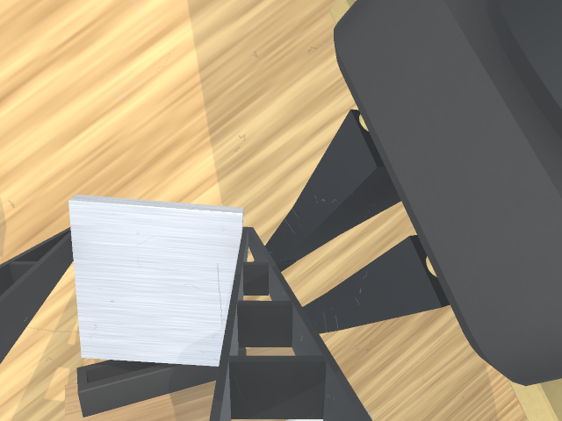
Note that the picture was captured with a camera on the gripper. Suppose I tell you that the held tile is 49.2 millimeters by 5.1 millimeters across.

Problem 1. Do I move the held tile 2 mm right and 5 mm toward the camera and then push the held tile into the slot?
No. That move goes the wrong way. Tilt the held tile's rear end 4.6° left, pivoting on its leading end. Twist it 22.2° counterclockwise, as seen from its rear end. Move the held tile 2 mm right and 5 mm away from the camera. Then push it straight in.

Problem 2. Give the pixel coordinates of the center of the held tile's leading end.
(159, 357)

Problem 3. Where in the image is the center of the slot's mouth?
(164, 357)

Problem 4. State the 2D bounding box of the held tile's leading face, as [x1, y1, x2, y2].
[81, 348, 234, 367]

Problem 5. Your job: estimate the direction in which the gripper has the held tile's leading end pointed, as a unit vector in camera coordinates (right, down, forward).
[-0.09, 0.92, 0.37]

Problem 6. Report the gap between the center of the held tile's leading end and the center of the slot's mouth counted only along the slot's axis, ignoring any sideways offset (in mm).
5 mm

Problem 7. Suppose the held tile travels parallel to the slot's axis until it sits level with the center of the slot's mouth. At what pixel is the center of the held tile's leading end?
(160, 368)
